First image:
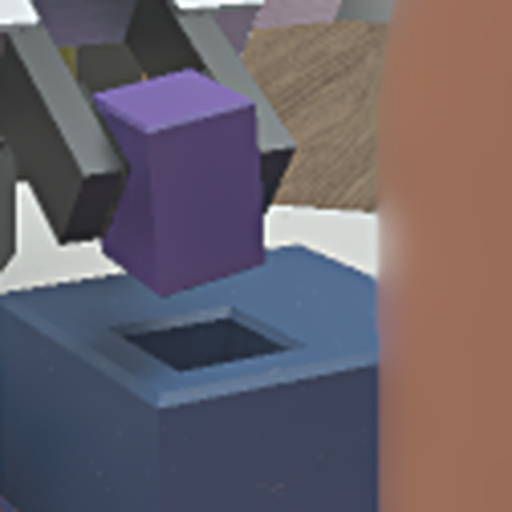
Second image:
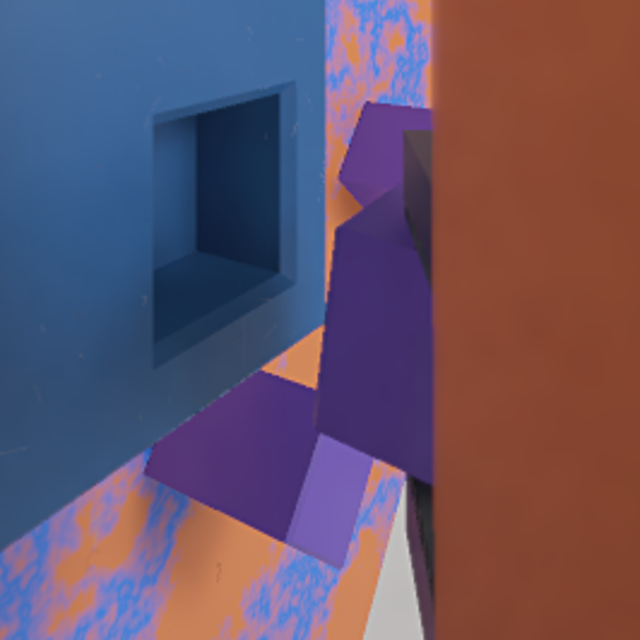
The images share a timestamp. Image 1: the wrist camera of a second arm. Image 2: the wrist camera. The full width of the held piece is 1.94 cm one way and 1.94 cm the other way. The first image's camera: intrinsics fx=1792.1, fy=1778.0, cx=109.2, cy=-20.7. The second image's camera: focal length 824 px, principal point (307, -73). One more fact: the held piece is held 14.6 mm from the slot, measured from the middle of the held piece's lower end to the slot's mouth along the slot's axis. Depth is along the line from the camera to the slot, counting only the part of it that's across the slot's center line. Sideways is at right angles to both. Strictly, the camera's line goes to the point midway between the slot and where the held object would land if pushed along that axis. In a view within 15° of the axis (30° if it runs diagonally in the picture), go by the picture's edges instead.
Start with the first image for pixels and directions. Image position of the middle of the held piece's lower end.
(182, 262)

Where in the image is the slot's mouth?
(206, 337)

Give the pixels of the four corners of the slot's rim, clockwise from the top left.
(117, 328), (228, 309), (298, 345), (182, 368)

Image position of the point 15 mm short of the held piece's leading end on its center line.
(176, 176)

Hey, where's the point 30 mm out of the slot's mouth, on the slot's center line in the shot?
(206, 161)

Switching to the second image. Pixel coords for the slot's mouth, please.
(232, 208)

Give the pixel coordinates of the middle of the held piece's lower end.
(363, 286)

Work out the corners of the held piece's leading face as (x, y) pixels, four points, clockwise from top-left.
(335, 228), (406, 178), (387, 334), (312, 416)

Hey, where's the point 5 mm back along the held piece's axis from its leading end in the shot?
(409, 303)

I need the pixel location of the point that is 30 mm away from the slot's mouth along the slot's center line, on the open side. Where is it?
(495, 267)

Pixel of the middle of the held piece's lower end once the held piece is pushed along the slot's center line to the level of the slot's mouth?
(250, 257)

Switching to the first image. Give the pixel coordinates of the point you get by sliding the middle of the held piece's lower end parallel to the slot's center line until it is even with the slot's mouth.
(183, 348)

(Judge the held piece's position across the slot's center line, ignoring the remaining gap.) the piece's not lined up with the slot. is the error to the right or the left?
to the left

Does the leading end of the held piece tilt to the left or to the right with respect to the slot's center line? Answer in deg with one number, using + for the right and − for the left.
3.8

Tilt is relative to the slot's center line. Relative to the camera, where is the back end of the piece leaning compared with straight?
Toward the camera

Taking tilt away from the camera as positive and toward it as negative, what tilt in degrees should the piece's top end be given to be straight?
+8.9°

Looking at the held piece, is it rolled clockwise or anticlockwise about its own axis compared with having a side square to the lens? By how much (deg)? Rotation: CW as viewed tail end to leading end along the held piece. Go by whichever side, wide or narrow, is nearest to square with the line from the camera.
28.4° anticlockwise

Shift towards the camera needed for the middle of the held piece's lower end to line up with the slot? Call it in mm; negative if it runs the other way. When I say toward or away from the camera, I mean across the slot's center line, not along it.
-6

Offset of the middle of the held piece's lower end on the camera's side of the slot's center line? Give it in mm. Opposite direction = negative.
6
